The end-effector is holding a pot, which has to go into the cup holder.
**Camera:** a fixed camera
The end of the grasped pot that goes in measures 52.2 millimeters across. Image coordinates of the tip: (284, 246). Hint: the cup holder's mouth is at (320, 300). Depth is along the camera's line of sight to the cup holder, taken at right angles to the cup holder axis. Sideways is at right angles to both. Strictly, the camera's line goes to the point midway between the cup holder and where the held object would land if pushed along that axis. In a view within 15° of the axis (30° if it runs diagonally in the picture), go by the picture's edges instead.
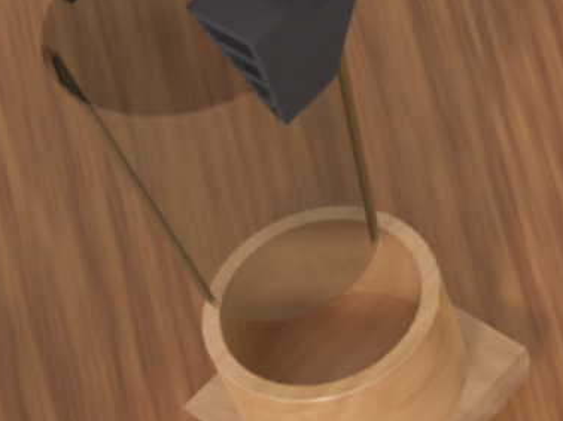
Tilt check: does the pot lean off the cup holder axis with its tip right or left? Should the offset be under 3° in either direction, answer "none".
none
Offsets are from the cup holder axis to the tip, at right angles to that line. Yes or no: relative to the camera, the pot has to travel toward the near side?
Yes
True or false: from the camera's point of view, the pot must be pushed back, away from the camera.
False
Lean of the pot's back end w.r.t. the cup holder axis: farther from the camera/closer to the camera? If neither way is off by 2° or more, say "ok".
farther
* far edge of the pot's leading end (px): (257, 184)
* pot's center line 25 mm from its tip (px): (259, 183)
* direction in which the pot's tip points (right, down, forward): [0.15, 0.56, 0.81]
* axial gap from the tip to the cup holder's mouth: 23.7 mm
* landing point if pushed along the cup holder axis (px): (307, 299)
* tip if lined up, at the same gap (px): (297, 247)
